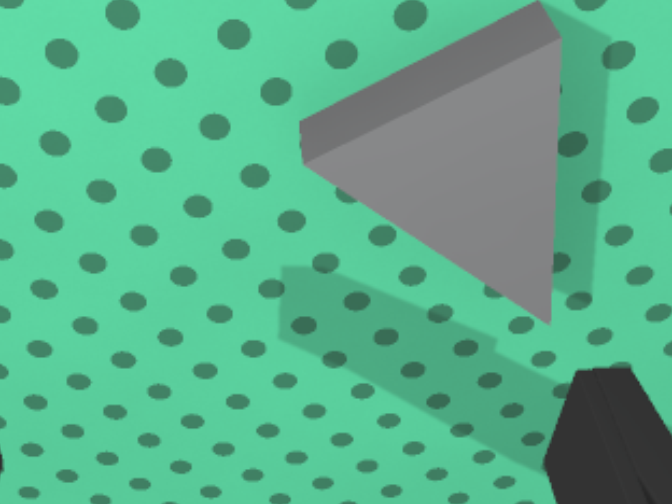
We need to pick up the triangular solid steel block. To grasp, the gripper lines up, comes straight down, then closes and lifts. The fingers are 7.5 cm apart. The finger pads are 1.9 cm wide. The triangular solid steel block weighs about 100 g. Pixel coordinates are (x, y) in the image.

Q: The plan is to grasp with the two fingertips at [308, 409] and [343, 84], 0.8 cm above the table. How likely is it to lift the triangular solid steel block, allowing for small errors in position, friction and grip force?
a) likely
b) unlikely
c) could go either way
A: c
